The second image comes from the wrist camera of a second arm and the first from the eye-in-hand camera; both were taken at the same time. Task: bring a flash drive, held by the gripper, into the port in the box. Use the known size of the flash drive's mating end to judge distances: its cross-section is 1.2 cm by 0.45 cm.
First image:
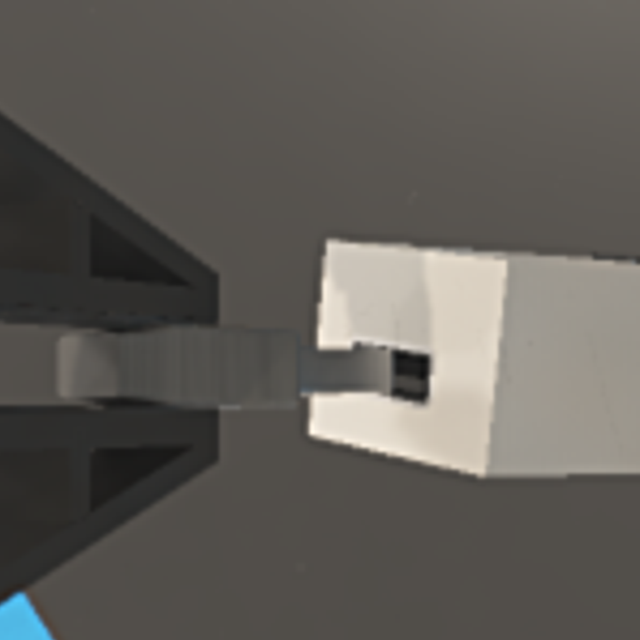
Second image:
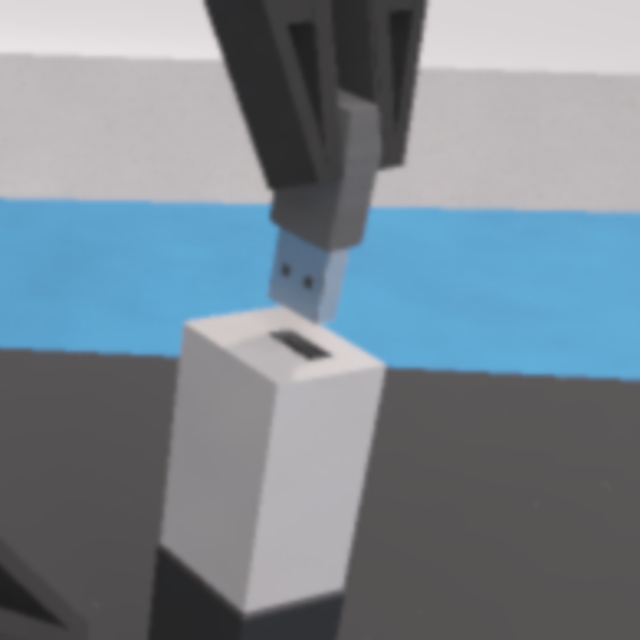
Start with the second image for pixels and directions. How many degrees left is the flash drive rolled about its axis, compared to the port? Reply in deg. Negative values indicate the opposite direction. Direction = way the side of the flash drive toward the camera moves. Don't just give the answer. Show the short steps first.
Across its tip, its midline runs from (275, 295) to (325, 323)
Matched to the port, that would run from (279, 294) to (321, 324)
So it's rolled about 8° right
=> -8
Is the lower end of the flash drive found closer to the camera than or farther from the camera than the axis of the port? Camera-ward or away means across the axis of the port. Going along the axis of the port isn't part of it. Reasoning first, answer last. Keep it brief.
The second image: tip at (300, 309), port at (299, 344)
The first image: tip at (357, 372), port at (389, 372)
Let g be the gap along the axis, d the offset away from the second image's camera, and s the offset to the right in the second image
s ≈ -0.7 mm
In the second image it looks 5.4 mm out along the axis: 0.94 g + 0.35 d = 5.4
In the first image it looks 3.3 mm out along the axis: 0.75 g - 0.47 d + 0.47 s = 3.3
Solving: g = 5.4 mm, d = 0.9 mm
=> Farther
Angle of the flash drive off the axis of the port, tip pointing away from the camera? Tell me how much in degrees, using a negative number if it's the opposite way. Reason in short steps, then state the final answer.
If it were straight, the flash drive would be seen about 71° from end-on
It's seen about 69° from end-on
Its rear end leans 71 - 69 = 2° closer to the camera, so its tip points farther from the camera
=> 2
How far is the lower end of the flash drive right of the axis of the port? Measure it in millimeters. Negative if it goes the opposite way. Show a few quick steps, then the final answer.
Tip at (300, 309), port at (299, 344)
Gap along the axis ≈ 5.4 mm
Pushed straight in, it lands at (295, 342)
Its miss has a component of 4.5 px left
Scale that way ≈ 6.05 px/mm
Offset = 4.5 / 6.05 = 0.7 mm
=> -0.7
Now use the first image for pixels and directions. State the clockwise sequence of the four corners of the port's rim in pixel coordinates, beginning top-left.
(352, 340), (432, 354), (427, 405), (348, 389)
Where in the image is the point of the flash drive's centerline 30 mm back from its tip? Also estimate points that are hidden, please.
(102, 366)
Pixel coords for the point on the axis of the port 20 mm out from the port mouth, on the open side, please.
(236, 369)
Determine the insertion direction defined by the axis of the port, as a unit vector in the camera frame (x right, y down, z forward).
[0.81, 0.00, 0.59]
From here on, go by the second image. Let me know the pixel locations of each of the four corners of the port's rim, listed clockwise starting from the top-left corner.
(265, 333), (290, 329), (335, 356), (309, 361)
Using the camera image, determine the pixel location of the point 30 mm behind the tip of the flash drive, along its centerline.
(337, 109)
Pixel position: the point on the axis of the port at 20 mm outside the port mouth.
(319, 217)
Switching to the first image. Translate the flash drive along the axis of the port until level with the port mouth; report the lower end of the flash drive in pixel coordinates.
(396, 373)
